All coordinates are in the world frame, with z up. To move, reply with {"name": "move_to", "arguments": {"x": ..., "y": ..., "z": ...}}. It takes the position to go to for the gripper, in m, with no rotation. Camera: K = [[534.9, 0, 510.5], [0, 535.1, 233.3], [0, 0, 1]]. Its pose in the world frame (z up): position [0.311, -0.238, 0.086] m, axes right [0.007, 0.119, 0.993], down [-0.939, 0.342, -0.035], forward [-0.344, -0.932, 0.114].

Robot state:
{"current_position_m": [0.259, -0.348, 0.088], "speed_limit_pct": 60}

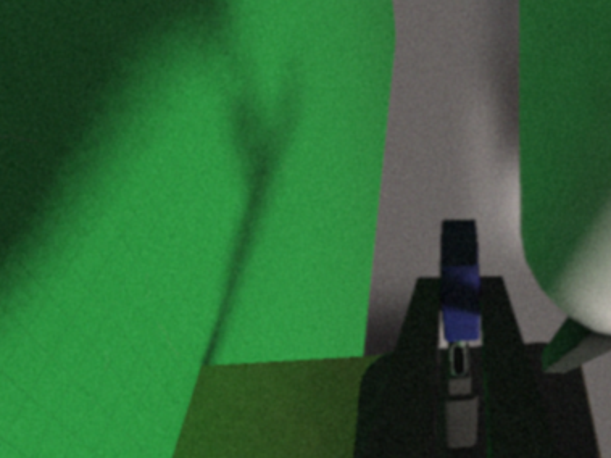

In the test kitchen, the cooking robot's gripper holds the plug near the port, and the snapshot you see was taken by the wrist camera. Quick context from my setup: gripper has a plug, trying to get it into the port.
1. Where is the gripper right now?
[0.259, -0.348, 0.088]

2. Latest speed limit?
60%
